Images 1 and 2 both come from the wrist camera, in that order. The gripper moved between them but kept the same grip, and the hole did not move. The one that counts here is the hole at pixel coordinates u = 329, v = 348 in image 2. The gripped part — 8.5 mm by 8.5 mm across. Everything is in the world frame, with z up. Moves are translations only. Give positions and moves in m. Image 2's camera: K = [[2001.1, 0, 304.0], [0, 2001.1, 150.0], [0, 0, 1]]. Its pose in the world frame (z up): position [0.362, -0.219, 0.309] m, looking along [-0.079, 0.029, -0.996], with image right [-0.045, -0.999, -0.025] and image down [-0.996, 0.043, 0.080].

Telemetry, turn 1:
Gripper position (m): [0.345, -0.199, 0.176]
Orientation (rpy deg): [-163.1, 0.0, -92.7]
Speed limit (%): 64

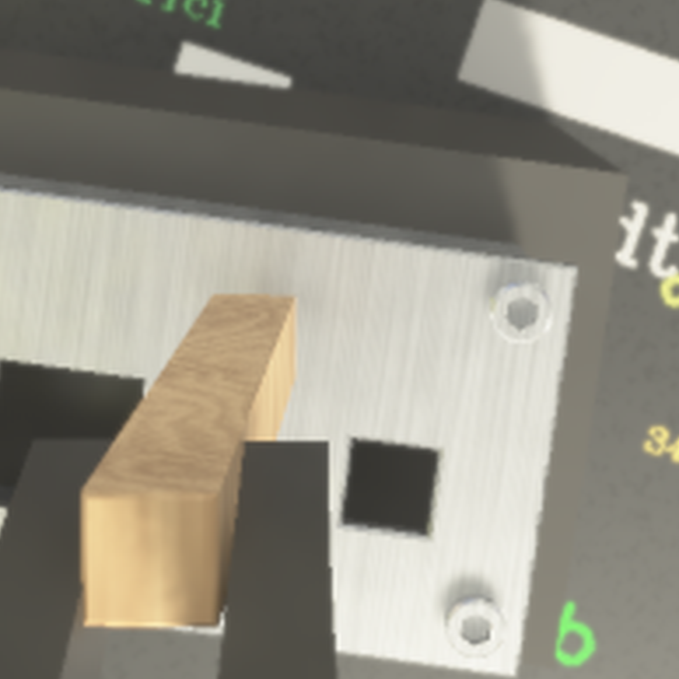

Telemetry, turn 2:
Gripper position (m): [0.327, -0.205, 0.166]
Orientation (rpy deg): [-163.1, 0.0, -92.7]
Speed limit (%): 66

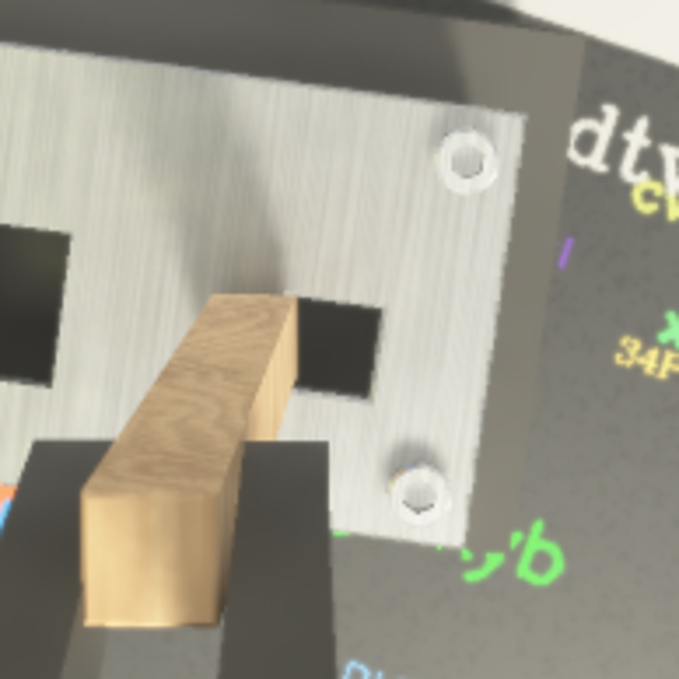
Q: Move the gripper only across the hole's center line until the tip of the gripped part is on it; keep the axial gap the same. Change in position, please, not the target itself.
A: [-0.002, -0.008, 0.000]
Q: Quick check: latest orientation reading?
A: [-163.1, 0.0, -92.7]
